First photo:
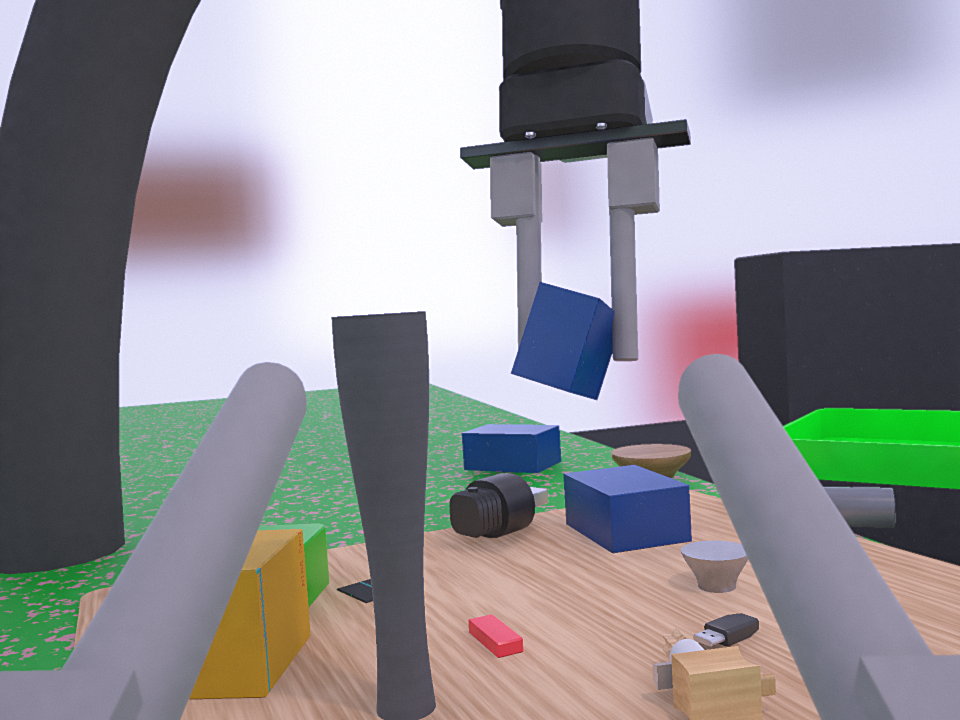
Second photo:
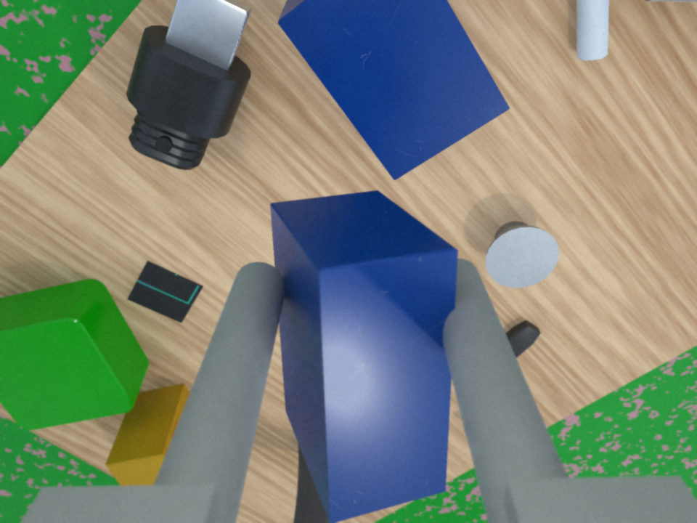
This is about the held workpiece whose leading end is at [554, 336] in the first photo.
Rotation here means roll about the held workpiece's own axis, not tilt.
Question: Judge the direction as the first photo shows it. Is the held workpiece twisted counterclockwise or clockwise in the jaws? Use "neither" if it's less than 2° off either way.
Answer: clockwise

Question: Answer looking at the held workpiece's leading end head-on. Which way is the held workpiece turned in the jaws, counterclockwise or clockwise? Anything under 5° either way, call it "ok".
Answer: clockwise
